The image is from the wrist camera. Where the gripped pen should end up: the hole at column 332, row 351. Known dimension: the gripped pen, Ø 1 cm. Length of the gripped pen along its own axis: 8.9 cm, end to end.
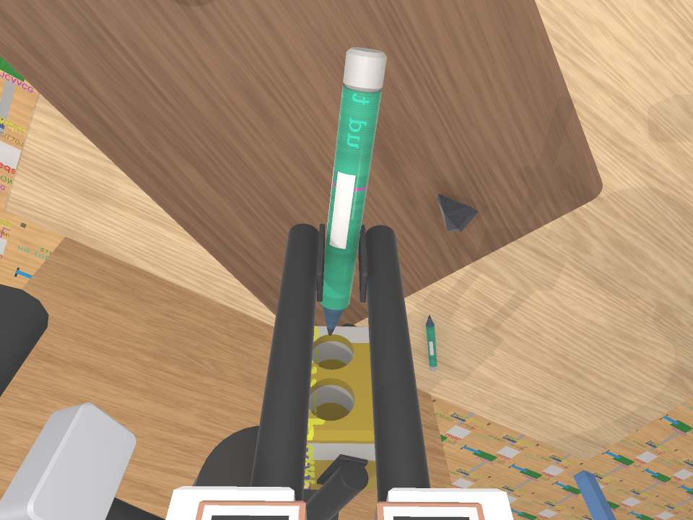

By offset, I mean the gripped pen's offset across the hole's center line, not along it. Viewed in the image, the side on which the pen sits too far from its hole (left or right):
Left
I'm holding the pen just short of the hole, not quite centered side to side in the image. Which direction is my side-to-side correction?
Rightward.
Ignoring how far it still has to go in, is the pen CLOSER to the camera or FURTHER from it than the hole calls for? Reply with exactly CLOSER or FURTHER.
CLOSER
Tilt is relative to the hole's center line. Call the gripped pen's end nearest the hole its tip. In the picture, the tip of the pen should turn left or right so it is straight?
right
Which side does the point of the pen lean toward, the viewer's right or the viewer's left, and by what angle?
The viewer's left, 5°
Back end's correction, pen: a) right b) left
b
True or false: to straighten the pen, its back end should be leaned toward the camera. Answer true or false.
true
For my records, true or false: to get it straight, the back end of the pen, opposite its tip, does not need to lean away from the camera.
True
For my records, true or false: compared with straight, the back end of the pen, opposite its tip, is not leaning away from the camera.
False
